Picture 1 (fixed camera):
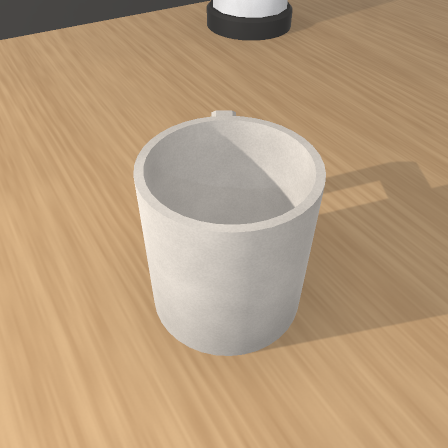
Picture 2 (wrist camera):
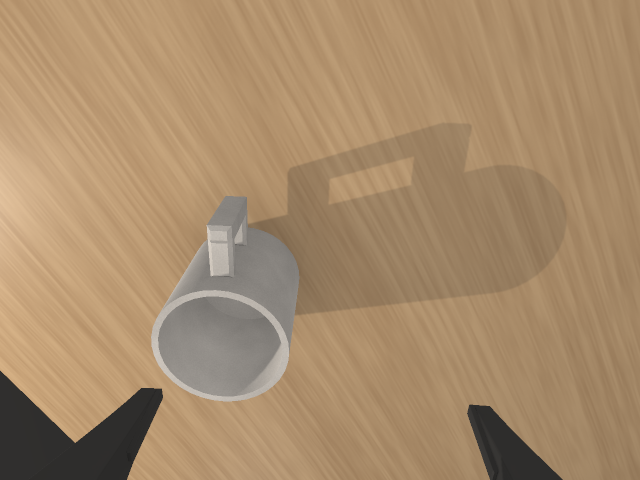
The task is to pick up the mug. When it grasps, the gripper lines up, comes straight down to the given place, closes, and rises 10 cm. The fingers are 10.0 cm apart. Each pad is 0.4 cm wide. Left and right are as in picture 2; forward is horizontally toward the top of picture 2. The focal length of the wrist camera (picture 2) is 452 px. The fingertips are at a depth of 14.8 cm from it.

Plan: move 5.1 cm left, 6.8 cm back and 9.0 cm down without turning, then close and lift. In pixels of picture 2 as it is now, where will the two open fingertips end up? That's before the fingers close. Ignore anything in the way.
(145, 365) and (319, 374)

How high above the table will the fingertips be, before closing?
5.7 cm

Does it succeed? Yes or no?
No

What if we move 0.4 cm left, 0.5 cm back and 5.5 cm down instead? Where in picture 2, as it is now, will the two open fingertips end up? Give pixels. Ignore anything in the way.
(198, 310) and (423, 321)

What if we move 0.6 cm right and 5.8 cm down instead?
(221, 297) and (446, 309)

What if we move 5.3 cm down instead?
(204, 303) and (434, 315)

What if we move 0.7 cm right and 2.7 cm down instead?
(204, 341) and (466, 355)
